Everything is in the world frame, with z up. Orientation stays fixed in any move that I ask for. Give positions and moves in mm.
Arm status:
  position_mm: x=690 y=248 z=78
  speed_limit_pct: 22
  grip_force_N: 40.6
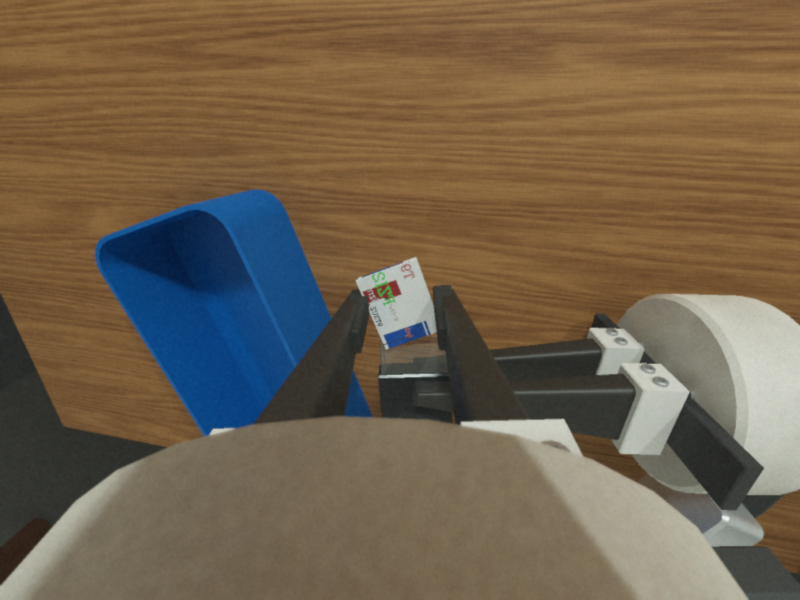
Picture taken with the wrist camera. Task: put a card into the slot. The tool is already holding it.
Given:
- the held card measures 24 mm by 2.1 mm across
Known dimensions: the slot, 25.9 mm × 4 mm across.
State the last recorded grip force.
40.6 N
